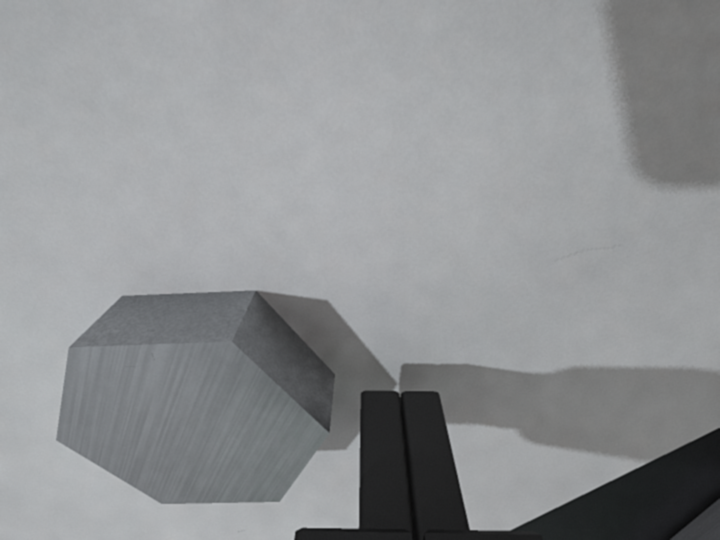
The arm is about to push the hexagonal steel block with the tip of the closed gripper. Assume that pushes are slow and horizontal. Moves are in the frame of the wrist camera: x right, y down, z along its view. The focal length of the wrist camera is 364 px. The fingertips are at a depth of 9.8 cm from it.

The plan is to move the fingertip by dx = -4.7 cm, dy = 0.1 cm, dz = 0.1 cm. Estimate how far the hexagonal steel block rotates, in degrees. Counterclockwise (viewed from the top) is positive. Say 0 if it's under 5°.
0

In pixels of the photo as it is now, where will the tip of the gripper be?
(226, 410)

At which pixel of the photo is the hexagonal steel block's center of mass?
(205, 404)

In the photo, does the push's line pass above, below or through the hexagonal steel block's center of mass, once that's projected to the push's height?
Through it
